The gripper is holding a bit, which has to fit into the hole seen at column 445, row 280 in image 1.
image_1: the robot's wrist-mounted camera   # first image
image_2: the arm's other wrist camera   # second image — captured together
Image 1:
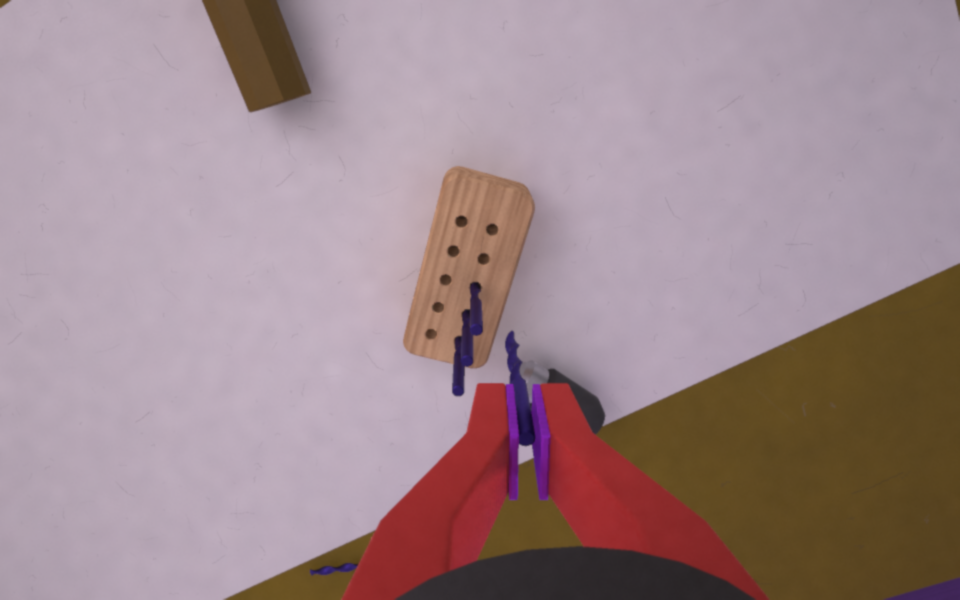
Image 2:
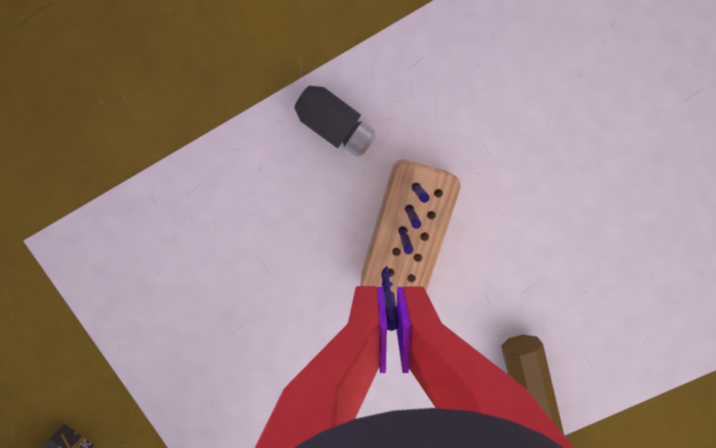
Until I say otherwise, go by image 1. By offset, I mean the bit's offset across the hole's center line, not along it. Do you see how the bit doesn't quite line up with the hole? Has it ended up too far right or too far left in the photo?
It's ended up too far right.
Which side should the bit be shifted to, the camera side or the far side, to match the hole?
The far side, 1.6 mm.
